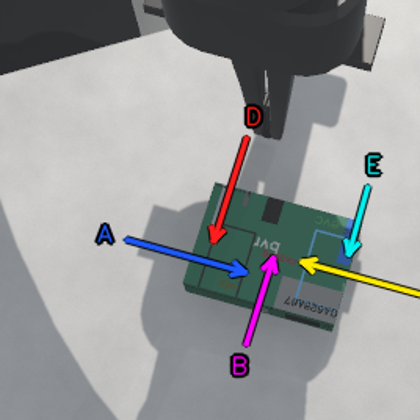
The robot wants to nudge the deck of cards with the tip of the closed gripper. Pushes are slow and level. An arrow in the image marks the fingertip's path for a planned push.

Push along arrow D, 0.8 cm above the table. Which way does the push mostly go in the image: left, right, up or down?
down

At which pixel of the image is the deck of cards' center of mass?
[273, 257]

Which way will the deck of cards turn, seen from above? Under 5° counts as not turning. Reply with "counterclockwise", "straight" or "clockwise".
counterclockwise
